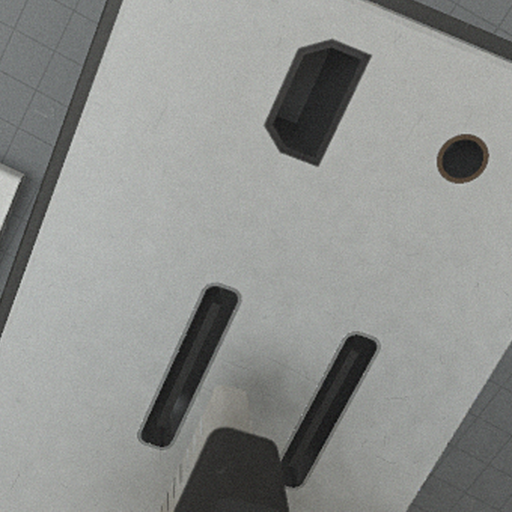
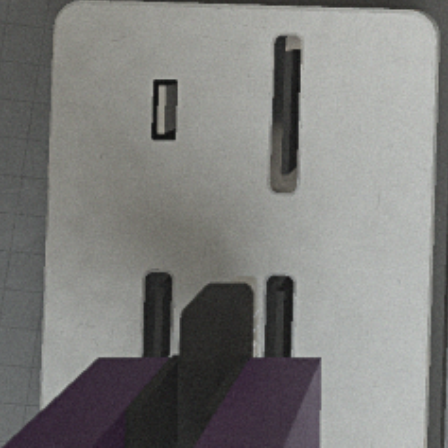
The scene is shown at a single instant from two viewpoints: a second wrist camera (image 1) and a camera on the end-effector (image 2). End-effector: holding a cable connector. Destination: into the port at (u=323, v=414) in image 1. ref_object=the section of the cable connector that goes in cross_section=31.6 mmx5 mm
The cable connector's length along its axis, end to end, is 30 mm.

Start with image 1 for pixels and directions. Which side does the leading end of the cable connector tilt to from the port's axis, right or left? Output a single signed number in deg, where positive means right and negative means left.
0

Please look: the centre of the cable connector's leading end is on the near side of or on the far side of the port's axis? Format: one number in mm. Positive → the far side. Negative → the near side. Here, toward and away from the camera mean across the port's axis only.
-6.8

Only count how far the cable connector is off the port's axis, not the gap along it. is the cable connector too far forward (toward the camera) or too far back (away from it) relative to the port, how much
too far forward, 6.8 mm
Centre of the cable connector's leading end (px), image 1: (193, 473)
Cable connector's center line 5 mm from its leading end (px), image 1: (194, 500)
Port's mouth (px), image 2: (156, 351)
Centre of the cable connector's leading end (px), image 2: (244, 361)
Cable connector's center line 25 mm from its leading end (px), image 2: (205, 424)
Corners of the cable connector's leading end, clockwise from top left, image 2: (231, 275), (258, 275), (257, 447), (230, 447)
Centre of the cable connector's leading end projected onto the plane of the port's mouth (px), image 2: (264, 329)
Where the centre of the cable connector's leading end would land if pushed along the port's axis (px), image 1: (192, 398)
